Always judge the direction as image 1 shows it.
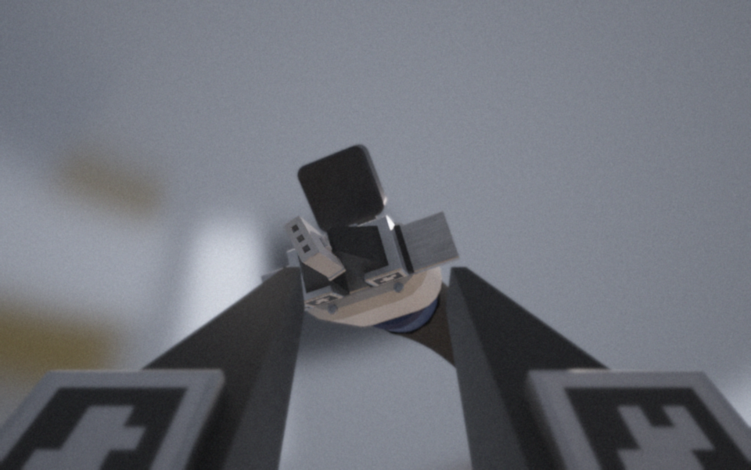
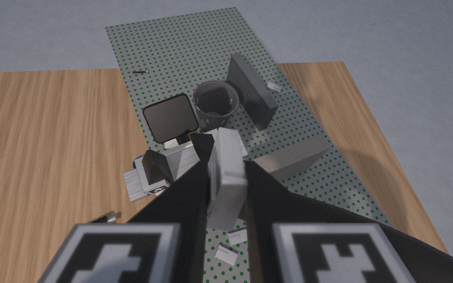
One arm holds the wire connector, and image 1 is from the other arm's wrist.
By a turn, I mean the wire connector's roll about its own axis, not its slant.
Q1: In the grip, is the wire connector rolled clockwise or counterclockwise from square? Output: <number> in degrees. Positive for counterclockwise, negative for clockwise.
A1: 15
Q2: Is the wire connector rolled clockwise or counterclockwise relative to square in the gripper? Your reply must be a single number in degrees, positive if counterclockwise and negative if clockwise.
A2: 15
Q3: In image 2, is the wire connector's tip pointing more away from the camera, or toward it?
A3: Away
